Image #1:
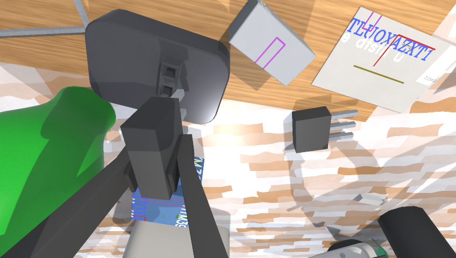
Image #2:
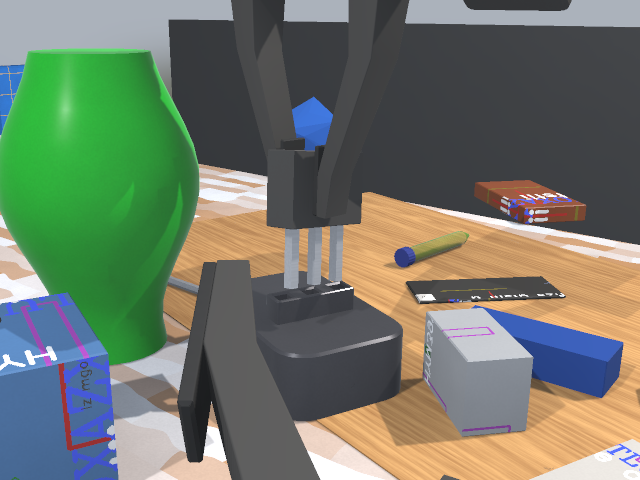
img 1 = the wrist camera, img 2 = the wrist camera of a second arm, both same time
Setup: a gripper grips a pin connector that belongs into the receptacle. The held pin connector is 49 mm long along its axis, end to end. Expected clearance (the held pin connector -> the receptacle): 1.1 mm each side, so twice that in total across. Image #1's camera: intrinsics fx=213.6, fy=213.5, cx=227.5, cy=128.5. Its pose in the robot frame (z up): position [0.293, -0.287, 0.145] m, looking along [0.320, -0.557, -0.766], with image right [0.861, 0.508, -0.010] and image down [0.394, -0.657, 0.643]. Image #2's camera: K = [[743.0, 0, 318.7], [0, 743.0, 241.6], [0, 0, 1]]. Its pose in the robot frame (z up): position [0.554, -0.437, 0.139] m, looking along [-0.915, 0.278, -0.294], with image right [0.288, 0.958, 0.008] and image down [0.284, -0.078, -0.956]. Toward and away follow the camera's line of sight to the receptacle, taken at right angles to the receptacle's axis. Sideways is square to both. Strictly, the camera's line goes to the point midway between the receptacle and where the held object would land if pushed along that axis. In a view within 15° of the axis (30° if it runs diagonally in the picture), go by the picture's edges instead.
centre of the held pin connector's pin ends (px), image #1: [183, 111]
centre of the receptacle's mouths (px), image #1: [166, 91]
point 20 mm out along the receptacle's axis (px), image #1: [157, 110]
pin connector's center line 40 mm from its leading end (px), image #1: [156, 153]
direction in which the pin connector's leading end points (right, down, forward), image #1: [0.11, -0.52, 0.84]
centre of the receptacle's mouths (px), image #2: [310, 290]
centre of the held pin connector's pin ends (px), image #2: [313, 284]
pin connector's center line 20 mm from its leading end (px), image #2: [315, 230]
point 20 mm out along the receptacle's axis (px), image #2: [311, 241]
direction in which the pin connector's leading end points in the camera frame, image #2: [-0.03, 0.99, 0.12]
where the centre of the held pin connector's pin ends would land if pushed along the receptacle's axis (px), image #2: [313, 303]
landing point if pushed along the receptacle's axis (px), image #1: [185, 104]
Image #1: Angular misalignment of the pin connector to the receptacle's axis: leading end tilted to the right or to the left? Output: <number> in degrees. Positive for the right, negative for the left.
9
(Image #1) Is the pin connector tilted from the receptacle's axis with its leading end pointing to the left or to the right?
right
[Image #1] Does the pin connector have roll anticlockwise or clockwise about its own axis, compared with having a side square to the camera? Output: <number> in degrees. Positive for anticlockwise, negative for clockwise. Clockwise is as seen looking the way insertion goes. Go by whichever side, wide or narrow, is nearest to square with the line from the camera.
34
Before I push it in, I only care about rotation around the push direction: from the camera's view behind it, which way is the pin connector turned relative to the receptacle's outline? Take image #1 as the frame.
Counterclockwise
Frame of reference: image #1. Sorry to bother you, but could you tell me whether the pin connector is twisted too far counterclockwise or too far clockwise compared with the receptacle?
Counterclockwise
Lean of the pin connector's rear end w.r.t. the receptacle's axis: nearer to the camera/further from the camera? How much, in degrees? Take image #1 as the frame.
nearer, 5°
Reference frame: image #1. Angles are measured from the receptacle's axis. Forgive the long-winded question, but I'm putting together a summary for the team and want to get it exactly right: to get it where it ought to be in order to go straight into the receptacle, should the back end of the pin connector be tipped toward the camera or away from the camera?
Away
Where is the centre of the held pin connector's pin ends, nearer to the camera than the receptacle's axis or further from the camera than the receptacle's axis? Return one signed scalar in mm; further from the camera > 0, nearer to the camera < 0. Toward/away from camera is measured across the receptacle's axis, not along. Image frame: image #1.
3.9
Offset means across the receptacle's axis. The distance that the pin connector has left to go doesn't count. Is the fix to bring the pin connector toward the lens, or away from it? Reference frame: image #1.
Toward the lens, 3.9 mm.
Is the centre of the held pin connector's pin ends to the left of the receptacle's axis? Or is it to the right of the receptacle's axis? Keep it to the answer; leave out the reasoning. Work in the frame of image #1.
right
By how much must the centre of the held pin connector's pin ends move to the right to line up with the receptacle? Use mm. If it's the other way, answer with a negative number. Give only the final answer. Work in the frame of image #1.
-13.0
